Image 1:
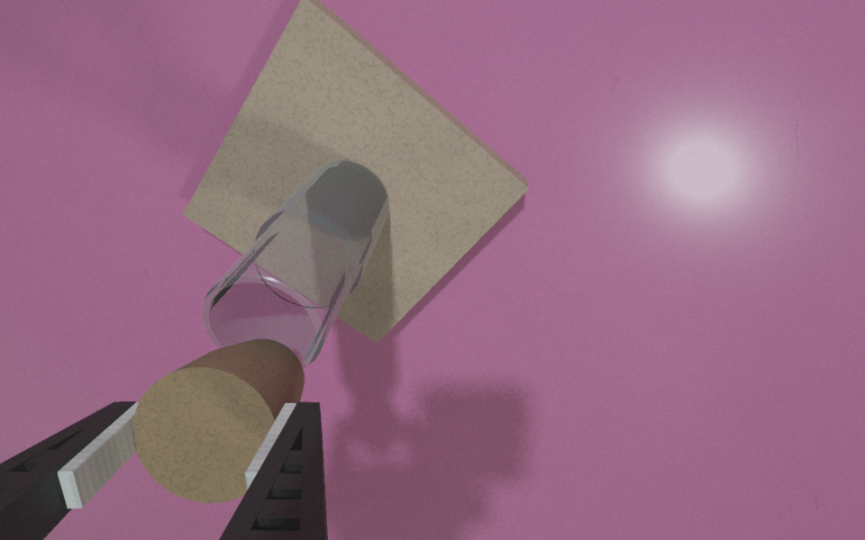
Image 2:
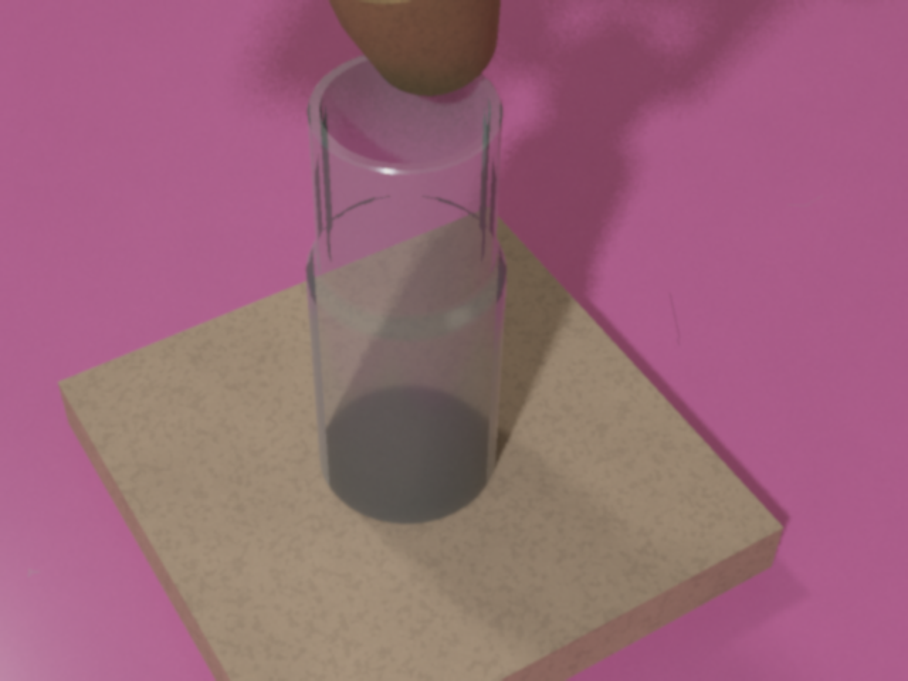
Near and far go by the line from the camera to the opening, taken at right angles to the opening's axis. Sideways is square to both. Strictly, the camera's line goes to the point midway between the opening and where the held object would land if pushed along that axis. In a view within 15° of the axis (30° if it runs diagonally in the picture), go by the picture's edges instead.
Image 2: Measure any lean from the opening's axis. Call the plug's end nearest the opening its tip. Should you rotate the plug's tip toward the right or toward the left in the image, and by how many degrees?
Toward the left, 11°
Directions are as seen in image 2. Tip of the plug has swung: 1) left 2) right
2
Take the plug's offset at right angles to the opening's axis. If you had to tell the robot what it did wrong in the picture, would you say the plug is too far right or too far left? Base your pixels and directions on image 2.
I'd say it's too far right.
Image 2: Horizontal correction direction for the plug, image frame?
left
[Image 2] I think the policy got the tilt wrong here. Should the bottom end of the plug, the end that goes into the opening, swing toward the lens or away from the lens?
toward
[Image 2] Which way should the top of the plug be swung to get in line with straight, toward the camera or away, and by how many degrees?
Away from the camera, 19°
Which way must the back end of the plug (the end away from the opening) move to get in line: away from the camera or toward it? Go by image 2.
Away from the camera
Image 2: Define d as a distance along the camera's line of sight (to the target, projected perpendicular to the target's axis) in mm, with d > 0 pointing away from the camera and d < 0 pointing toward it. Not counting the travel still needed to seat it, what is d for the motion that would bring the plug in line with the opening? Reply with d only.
-11.4
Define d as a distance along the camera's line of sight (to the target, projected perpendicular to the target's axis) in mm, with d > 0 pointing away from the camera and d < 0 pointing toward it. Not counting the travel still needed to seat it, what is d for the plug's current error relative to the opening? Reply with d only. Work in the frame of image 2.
11.4
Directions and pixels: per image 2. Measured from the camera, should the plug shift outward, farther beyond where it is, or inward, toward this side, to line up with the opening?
Inward
